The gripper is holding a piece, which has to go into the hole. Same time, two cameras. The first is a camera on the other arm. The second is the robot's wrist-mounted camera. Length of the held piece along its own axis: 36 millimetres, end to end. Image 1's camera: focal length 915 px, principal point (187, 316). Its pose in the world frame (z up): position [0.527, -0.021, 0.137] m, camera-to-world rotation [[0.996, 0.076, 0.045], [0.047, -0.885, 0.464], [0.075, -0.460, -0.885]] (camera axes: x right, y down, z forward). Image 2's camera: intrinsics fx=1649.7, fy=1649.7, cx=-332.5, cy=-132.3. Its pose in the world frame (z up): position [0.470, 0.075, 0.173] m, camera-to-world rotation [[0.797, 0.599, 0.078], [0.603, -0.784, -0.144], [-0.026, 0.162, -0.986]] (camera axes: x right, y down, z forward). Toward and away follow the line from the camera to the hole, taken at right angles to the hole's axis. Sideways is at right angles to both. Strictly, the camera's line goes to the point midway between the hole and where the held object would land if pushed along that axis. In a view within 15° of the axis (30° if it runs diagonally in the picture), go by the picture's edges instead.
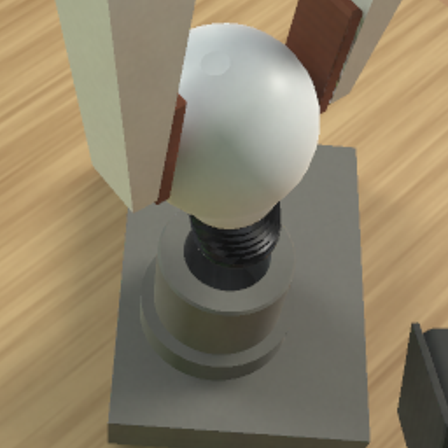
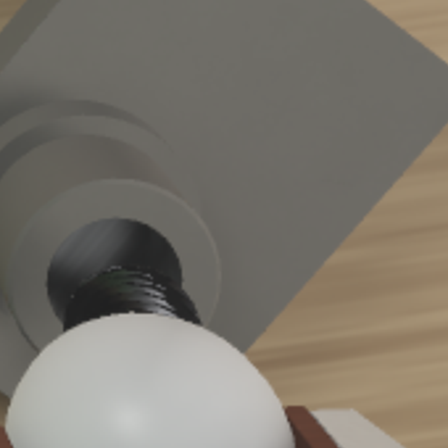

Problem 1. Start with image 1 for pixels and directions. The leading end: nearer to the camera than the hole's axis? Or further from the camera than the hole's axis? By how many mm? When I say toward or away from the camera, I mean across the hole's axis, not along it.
0.8 mm nearer
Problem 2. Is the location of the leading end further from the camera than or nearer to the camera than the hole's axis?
Nearer
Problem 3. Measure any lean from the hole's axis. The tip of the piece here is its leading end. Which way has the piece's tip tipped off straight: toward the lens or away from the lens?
Away from the lens, by 7°.
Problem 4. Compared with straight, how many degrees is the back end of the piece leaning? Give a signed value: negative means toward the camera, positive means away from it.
-7°
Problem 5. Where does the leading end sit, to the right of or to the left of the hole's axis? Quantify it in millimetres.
0.7 mm right
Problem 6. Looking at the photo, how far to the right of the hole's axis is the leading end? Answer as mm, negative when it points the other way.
0.7
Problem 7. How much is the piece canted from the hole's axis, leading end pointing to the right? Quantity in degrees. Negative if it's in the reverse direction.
9
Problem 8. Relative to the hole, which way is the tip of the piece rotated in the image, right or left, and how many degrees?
Right, 9 degrees
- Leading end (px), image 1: (237, 231)
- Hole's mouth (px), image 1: (227, 252)
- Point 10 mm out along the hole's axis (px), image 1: (236, 213)
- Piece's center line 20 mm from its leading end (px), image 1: (226, 149)
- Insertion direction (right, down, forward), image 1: [-0.07, 0.46, 0.88]
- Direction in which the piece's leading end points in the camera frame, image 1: [0.11, 0.38, 0.92]
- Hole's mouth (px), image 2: (114, 282)
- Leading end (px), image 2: (131, 325)
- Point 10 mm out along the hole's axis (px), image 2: (142, 329)
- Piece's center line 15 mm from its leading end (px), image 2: (140, 399)
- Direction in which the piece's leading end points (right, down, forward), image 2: [0.22, -0.12, 0.97]
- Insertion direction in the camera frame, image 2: [0.03, -0.16, 0.99]
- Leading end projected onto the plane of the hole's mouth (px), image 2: (112, 292)
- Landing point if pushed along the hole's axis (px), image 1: (231, 258)
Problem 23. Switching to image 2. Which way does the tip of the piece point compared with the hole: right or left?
Right
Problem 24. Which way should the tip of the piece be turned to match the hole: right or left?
Left
